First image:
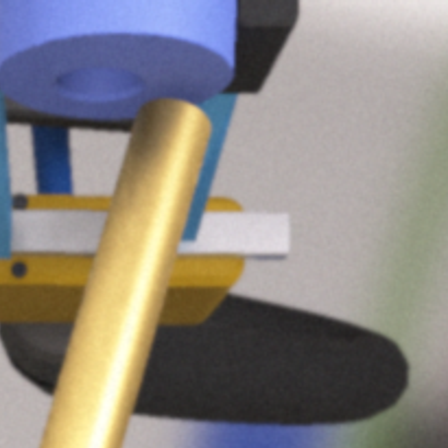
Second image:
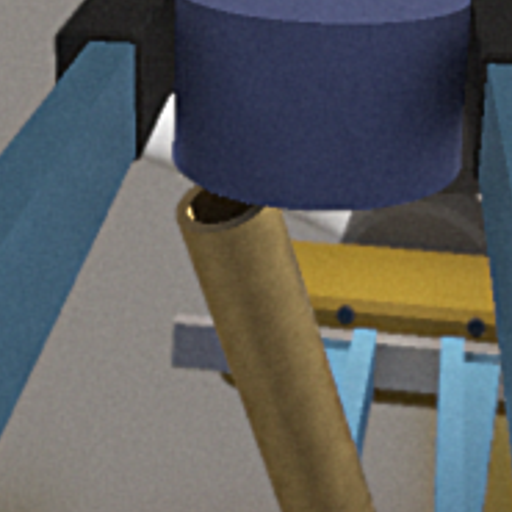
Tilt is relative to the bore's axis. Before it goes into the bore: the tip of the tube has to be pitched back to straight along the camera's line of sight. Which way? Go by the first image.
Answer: Toward the lens

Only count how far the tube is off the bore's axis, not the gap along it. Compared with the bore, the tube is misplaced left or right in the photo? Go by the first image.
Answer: Right

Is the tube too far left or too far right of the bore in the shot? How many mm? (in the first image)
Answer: Right, 12.3 mm

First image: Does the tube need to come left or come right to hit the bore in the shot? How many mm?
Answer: Left, 12.3 mm

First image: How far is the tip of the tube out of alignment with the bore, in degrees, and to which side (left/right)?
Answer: 14 degrees, right

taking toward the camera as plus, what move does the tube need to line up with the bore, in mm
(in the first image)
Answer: +6.4 mm
